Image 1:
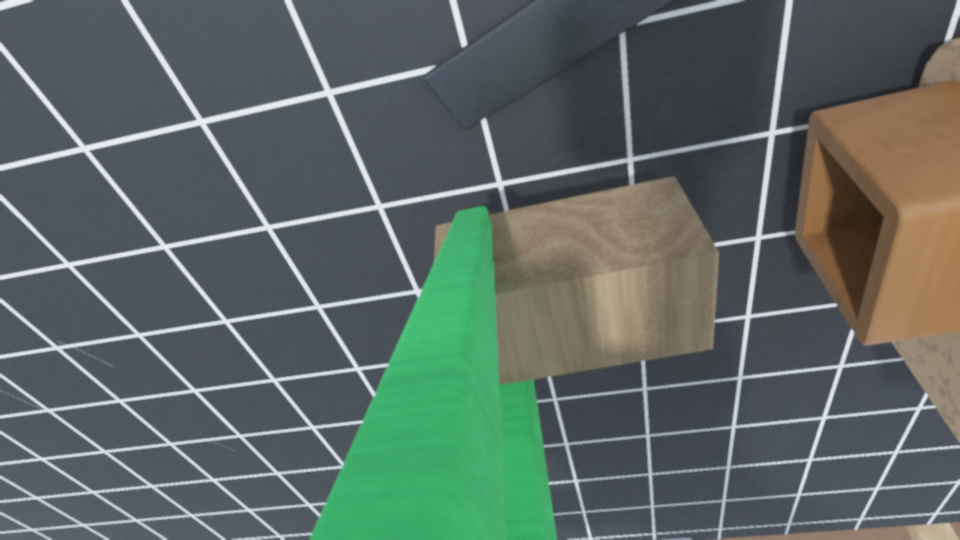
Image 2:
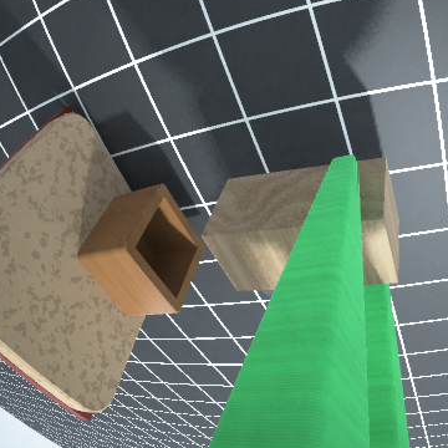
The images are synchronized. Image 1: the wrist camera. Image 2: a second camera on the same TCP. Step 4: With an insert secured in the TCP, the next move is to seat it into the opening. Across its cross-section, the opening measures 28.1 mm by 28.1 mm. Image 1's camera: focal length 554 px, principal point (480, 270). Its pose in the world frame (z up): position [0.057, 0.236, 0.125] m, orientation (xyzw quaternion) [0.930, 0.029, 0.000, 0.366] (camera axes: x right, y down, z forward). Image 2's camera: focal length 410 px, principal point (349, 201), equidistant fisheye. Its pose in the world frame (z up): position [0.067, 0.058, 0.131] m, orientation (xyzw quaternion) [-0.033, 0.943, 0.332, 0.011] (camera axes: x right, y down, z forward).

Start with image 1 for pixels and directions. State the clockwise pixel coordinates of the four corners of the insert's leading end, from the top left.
(674, 176), (719, 252), (712, 349), (674, 267)
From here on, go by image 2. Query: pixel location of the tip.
(231, 234)
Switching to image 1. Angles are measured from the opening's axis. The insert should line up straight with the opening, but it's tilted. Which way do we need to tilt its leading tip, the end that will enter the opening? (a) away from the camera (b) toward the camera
b
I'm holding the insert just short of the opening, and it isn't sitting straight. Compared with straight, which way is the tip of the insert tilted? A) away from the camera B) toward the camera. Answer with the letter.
A
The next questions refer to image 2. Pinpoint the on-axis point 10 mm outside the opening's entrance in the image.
(190, 243)
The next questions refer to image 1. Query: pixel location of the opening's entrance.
(836, 227)
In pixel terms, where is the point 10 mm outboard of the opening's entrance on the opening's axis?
(785, 237)
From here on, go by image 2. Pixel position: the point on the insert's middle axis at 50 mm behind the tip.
(373, 221)
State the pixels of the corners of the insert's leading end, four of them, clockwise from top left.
(228, 179), (256, 233), (237, 290), (200, 236)
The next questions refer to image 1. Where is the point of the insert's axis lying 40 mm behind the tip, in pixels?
(516, 294)
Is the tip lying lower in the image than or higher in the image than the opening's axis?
lower
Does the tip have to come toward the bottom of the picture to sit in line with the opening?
no
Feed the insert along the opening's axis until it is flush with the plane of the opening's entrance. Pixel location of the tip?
(837, 234)
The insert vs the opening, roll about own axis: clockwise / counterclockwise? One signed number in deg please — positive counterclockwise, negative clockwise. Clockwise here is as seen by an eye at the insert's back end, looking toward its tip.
+2
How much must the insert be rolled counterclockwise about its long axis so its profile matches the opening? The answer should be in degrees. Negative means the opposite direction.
-2
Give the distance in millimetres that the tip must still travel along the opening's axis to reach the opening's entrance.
29.4 mm
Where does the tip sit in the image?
(693, 261)
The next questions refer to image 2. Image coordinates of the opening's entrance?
(169, 247)
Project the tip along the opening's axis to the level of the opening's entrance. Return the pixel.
(167, 246)
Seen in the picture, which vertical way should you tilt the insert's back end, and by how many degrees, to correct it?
Up, 5°
